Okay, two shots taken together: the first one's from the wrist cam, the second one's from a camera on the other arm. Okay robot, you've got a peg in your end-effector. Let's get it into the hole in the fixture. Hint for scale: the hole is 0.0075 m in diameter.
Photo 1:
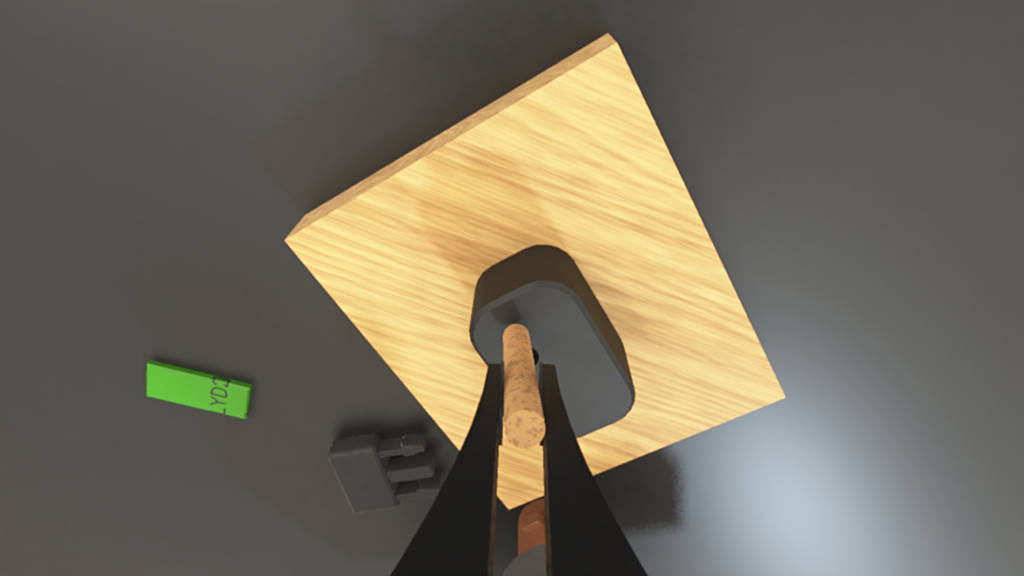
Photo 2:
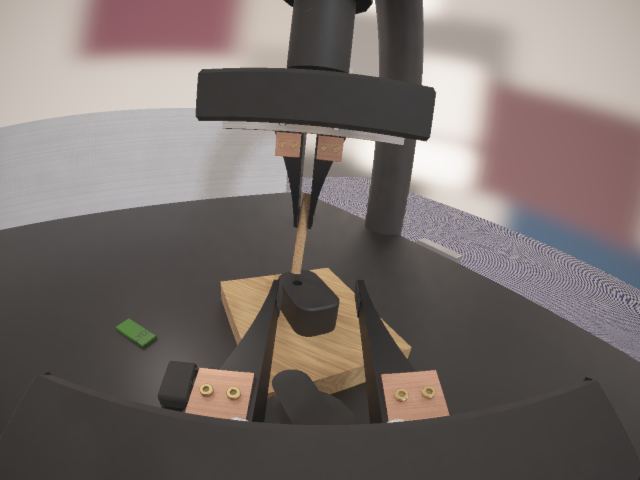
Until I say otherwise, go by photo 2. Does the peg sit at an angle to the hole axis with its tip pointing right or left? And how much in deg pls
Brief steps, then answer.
Tip at [295, 273]
50 mm back along its center line: [305, 208]
If it were straight, that would be at [300, 210]
The difference has a component of 4.6 px right
At about 1.37 px/mm, that's 4.6 / 1.37 = 3.4 mm
Its rear end leans asin(3.4 / 50) = 4° that way, so its tip points left
Final answer: Left, 4°

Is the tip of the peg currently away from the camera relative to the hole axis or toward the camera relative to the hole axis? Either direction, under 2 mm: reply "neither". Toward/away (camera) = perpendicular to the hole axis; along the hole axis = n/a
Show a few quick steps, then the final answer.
Photo 2: tip at [295, 273], hole at [297, 283]
Photo 1: tip at [516, 336], hole at [525, 357]
Let g be the gap along the axis, d the offset away from photo 2's camera, and s the offset to the right in photo 2
s ≈ -1.7 mm
In photo 2 it looks 7.5 mm out along the axis: 0.86 g + 0.5 d = 7.5
In photo 1 it looks -5.6 mm out along the axis: 0.58 g - 0.81 d - 0.07 s = -5.6
Solving: g = 3.3 mm, d = 9.4 mm
Final answer: Away

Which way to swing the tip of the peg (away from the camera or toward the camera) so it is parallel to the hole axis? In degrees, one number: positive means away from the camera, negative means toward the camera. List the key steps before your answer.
If it were straight, the peg would be seen about 62° from end-on
It's seen about 80° from end-on
Its rear end leans 80 - 62 = 18° away from the camera, so its tip points toward the camera
Final answer: 18

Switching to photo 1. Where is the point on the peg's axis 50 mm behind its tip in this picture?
[522, 405]

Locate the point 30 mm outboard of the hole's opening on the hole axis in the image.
[526, 431]

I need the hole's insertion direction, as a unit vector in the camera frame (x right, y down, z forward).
[0.01, -0.48, 0.88]

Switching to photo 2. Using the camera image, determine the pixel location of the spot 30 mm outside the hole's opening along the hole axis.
[300, 246]

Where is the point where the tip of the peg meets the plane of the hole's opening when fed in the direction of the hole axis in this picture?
[295, 276]

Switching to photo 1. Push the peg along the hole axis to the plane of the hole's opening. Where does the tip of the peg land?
[516, 329]
